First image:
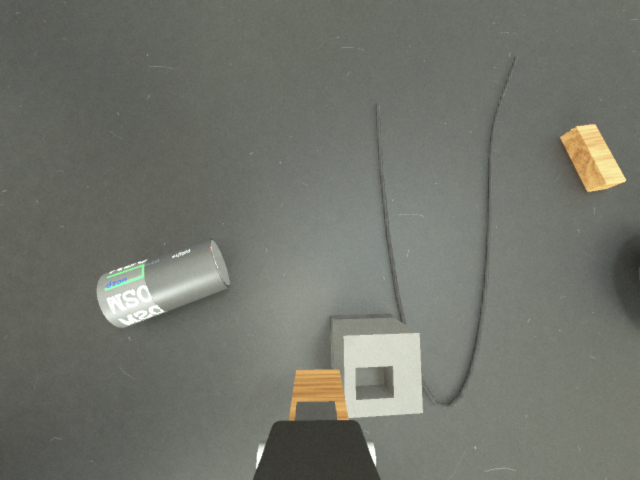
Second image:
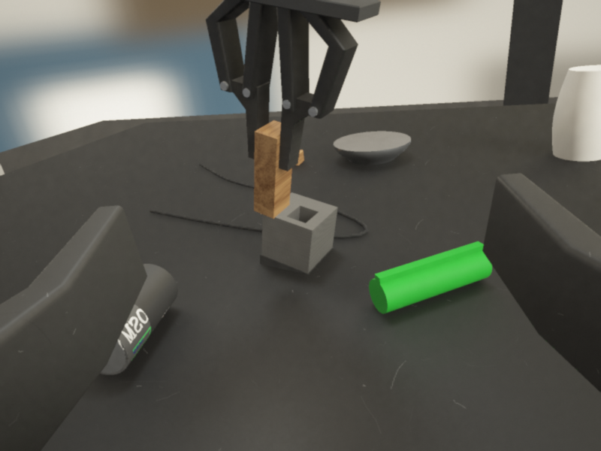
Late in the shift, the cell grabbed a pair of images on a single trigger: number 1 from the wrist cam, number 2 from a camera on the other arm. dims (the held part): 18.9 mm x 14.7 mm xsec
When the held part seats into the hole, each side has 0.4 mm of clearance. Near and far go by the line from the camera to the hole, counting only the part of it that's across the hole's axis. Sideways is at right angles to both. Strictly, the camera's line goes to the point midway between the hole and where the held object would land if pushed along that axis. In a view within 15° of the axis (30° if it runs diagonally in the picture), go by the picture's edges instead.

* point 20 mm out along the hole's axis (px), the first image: (388, 404)
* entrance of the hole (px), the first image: (374, 382)
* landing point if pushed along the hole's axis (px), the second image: (271, 229)
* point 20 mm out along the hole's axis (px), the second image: (305, 188)
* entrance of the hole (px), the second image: (302, 214)
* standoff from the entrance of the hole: 15.3 mm
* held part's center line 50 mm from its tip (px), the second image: (274, 136)
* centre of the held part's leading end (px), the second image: (271, 208)
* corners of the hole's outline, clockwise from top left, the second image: (286, 216), (300, 205), (318, 211), (305, 223)
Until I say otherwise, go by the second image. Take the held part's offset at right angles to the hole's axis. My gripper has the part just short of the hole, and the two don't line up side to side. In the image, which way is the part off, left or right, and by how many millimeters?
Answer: Left, 21.0 mm
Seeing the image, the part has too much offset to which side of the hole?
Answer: The left
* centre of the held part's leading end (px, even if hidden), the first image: (317, 385)
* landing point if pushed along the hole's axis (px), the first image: (314, 371)
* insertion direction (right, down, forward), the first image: [-0.09, 0.09, 0.99]
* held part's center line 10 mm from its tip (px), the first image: (318, 398)
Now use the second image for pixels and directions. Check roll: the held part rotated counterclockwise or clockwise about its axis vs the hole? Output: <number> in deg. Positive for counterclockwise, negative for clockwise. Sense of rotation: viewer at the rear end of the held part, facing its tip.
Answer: 0
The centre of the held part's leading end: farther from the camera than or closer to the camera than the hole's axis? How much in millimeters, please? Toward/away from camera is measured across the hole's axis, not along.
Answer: closer, 22.9 mm
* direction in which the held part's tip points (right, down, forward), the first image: [-0.01, 0.03, 1.00]
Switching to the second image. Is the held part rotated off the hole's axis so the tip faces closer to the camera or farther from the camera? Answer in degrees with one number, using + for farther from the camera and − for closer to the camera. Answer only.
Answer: 6
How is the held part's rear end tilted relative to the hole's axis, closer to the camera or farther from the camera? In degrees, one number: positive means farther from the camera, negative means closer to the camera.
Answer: -6
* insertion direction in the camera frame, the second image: [-0.07, 0.86, 0.51]
